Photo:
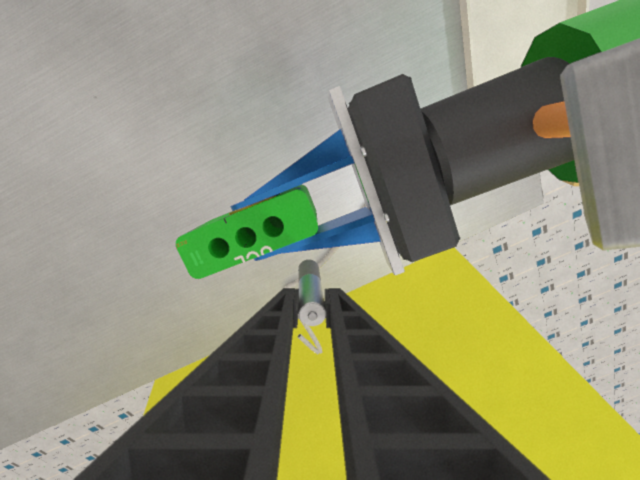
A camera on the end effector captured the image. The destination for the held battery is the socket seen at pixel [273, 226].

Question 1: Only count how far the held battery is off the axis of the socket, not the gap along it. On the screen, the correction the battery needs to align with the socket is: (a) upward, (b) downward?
(a) upward
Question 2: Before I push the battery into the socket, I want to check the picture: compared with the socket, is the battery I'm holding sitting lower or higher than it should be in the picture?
lower
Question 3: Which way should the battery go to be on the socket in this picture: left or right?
left
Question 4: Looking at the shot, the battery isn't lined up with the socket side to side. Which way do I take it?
Left
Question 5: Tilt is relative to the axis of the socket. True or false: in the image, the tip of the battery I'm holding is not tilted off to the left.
False
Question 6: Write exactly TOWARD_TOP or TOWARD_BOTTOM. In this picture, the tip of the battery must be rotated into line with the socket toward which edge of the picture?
TOWARD_BOTTOM
